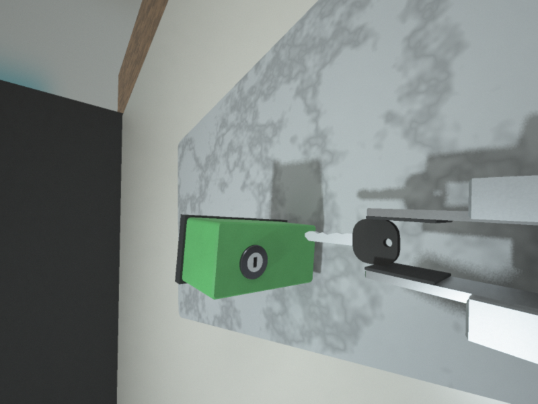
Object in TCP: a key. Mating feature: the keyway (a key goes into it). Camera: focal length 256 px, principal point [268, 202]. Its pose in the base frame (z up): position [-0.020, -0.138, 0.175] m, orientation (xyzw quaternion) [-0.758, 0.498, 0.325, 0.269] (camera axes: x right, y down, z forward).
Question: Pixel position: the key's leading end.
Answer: [306, 234]

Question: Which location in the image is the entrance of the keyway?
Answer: [255, 262]

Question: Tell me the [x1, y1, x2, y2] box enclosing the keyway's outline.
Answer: [252, 256, 257, 267]

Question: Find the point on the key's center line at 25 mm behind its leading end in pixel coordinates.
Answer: [343, 238]

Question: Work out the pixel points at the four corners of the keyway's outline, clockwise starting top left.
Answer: [253, 257], [257, 256], [256, 267], [252, 267]

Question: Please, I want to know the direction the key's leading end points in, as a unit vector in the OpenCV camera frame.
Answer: [-0.69, 0.02, 0.72]

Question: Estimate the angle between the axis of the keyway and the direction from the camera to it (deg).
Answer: 39.4

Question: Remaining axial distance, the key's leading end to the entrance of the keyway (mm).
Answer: 28 mm

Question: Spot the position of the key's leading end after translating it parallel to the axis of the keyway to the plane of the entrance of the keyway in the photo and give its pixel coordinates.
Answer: [275, 230]

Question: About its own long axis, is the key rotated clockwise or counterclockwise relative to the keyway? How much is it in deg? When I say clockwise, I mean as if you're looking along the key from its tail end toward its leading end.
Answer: Unclear from this view: somewhere between 11.0 degrees clockwise and 21.0 degrees counterclockwise. I'd look again from closer, or from another side.

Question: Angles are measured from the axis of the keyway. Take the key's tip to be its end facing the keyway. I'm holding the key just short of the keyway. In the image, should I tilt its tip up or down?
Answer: Up

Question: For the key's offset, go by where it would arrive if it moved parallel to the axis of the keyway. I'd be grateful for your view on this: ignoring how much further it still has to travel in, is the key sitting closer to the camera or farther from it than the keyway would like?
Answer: farther

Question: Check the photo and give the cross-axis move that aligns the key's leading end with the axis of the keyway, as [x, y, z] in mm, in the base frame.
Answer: [-19.3, -7.3, 15.3]

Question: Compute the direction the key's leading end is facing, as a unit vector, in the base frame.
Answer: [-0.38, 0.92, 0.06]

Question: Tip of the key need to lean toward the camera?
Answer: No

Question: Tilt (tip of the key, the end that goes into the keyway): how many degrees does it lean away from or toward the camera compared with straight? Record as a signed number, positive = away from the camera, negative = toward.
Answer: -3.2°

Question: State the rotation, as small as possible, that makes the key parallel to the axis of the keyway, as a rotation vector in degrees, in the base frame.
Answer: [-3, -1, -2]

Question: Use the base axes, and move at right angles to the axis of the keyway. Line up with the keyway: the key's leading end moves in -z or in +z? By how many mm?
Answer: 15 mm +z

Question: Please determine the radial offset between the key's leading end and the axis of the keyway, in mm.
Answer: 26

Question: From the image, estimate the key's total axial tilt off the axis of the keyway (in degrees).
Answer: 4.1
